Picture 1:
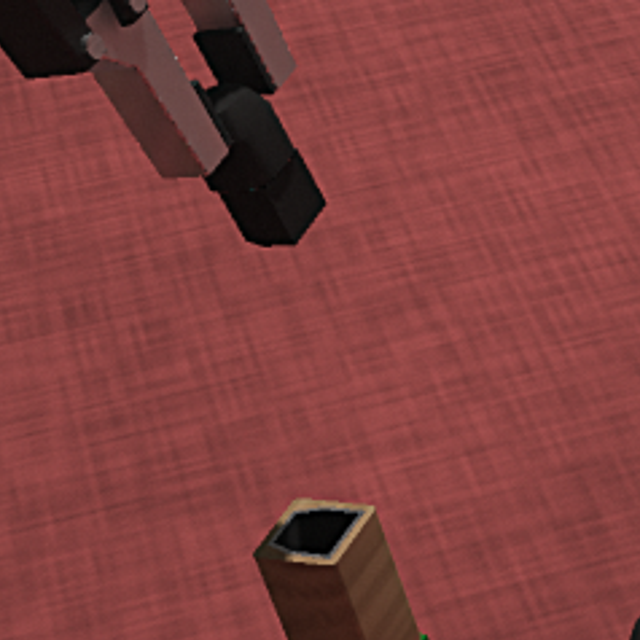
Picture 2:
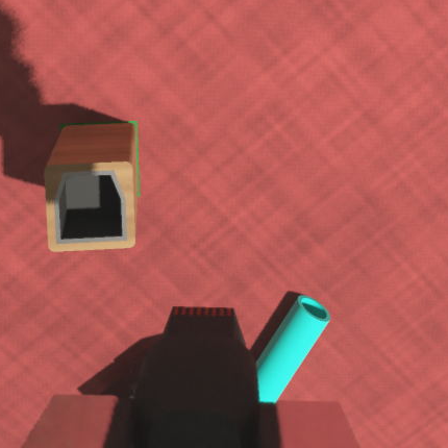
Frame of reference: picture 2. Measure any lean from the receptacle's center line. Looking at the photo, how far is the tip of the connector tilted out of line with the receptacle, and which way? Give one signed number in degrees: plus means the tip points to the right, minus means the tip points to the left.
6°
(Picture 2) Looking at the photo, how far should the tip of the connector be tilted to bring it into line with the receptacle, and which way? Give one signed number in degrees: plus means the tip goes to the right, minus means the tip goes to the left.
-6°
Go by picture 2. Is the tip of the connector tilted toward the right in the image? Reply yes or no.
yes
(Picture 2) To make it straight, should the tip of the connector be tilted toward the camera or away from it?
The tip should be tilted 7° toward the camera.
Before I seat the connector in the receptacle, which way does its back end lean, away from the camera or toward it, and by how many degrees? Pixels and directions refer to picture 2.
Toward the camera, by 7 degrees.
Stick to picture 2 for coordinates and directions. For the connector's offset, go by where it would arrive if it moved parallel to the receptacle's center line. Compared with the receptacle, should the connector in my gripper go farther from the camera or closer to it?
It should go closer to the camera.
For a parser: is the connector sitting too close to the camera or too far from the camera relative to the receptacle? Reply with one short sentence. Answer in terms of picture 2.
It is too far from the camera.
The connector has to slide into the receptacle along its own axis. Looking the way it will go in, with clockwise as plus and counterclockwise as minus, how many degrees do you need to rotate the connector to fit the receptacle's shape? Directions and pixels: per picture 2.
-2°
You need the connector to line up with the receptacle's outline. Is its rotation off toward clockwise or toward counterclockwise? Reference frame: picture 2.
It's off toward clockwise.
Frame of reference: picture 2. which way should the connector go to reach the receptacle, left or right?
left
